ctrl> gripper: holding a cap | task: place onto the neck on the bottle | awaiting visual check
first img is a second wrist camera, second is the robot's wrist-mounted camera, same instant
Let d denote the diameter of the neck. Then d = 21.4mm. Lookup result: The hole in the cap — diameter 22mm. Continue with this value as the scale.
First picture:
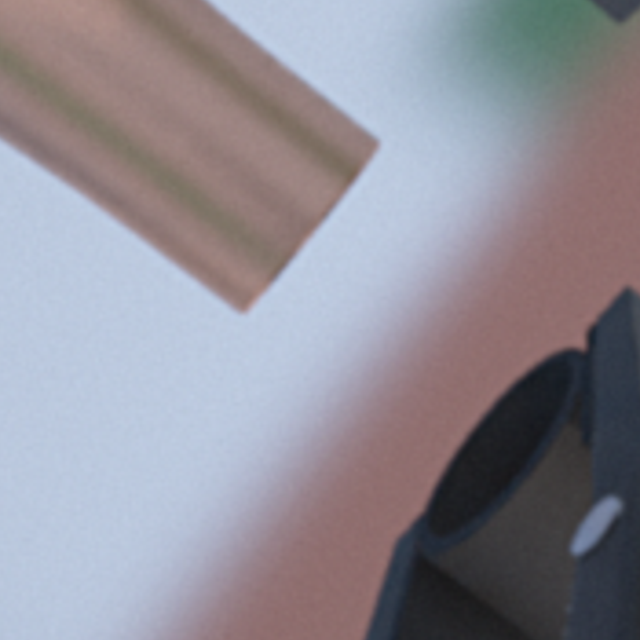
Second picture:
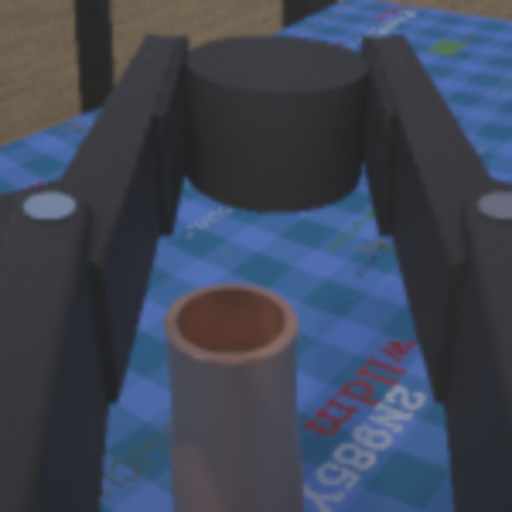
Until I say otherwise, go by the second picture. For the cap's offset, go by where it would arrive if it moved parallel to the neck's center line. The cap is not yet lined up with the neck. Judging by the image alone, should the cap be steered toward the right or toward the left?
Toward the left
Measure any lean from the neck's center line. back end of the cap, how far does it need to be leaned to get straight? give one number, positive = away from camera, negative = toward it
-3°
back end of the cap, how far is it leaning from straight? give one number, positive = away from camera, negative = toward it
+3°
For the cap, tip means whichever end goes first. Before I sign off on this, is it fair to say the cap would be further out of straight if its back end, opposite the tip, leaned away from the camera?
Yes
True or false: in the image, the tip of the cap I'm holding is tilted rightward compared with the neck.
False
